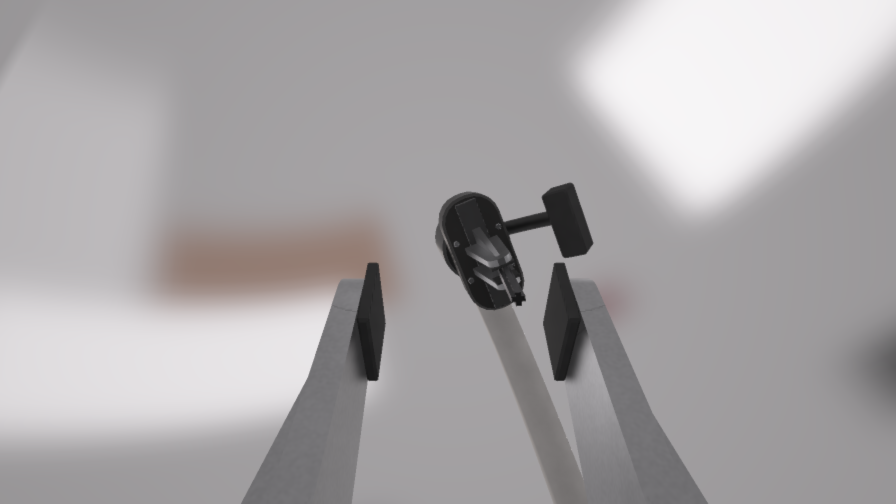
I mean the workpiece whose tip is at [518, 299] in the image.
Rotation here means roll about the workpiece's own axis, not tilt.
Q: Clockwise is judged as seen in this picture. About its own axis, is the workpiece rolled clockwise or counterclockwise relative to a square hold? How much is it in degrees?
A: 16° clockwise
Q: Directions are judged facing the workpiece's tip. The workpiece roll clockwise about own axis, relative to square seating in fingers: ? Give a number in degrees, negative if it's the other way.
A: 16
